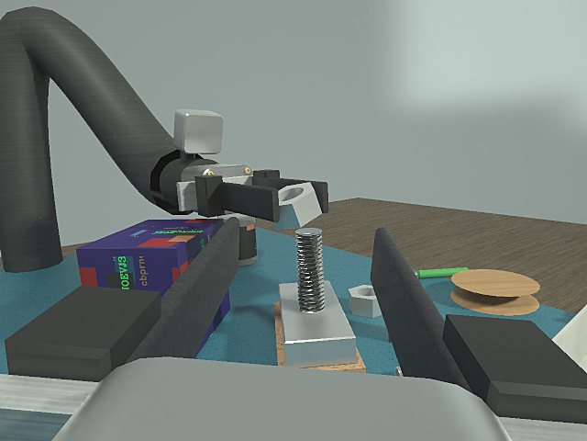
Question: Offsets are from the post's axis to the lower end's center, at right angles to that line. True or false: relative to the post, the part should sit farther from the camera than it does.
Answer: True
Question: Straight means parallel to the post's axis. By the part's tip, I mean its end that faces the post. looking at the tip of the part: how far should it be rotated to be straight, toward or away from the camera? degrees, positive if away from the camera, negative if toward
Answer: -13°
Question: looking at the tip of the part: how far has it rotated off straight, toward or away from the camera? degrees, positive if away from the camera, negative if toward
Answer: +13°
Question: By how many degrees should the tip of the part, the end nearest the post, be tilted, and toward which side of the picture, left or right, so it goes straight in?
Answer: 16° to the left
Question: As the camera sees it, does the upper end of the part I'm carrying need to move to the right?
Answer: Yes
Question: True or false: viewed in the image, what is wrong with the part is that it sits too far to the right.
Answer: False
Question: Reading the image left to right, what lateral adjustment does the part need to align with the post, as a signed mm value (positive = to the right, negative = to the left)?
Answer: +7.3 mm
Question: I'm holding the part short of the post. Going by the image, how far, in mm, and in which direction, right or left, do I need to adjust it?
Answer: 7.3 mm, right
